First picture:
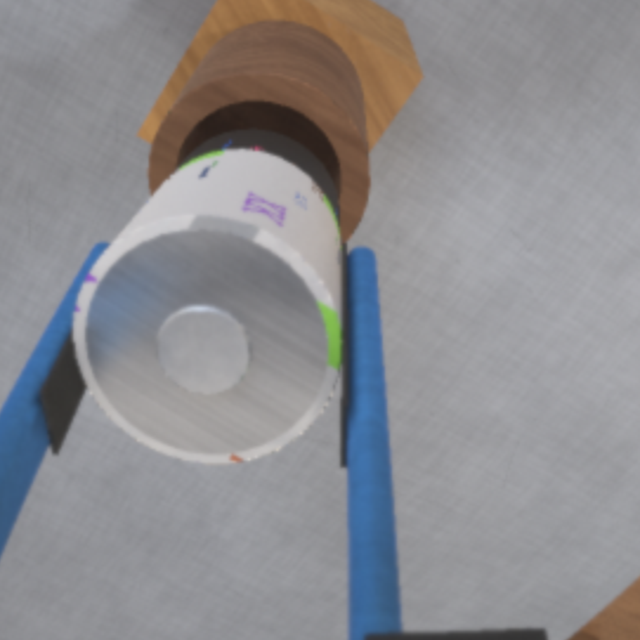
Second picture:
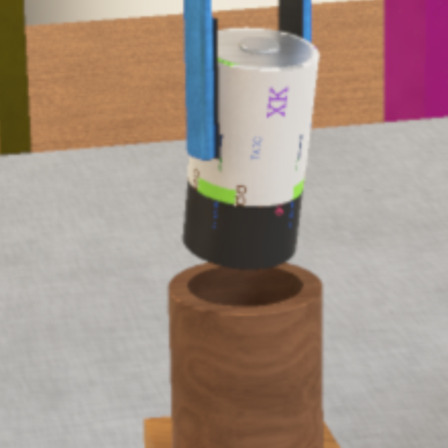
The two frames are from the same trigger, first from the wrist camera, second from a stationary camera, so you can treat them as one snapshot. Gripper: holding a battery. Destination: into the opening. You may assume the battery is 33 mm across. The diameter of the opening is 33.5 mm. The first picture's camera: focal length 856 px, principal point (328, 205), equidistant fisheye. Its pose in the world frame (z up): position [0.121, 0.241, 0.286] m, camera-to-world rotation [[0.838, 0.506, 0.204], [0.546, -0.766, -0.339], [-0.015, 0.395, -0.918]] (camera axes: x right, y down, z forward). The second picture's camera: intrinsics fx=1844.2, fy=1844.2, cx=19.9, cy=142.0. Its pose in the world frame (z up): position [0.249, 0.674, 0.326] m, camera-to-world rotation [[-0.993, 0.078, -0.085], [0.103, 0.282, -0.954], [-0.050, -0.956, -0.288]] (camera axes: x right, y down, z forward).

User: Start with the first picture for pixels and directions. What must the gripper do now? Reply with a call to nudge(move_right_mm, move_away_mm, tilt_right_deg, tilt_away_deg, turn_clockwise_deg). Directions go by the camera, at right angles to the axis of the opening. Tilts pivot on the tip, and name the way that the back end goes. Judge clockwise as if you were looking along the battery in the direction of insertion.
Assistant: nudge(-0.6, -2.0, 2, 9, 0)
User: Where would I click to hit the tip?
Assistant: (252, 215)
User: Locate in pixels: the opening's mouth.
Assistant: (257, 181)
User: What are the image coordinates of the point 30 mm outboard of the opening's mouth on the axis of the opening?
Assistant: (241, 247)
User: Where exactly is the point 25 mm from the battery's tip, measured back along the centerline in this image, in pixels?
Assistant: (237, 256)
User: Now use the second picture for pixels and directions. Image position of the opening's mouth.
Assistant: (245, 285)
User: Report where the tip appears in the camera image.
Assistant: (239, 244)
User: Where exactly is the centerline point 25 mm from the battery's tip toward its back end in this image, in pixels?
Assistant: (247, 165)
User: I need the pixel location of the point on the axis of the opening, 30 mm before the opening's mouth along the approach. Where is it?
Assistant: (243, 187)
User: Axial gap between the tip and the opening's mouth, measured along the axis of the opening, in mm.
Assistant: 12 mm
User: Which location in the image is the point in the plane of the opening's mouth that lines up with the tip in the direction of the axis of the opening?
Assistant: (239, 283)
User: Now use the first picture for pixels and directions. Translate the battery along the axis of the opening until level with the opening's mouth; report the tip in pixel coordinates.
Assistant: (258, 191)
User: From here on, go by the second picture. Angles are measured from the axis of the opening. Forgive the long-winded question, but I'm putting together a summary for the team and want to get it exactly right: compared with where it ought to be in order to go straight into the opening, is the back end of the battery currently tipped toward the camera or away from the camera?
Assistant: Toward
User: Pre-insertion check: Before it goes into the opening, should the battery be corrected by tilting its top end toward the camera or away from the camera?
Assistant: Its top end should be tilted 6° away from the camera.
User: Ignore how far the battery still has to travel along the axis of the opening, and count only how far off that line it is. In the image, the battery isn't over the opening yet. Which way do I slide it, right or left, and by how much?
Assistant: Right, 2 mm
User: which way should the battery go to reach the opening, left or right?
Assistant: right
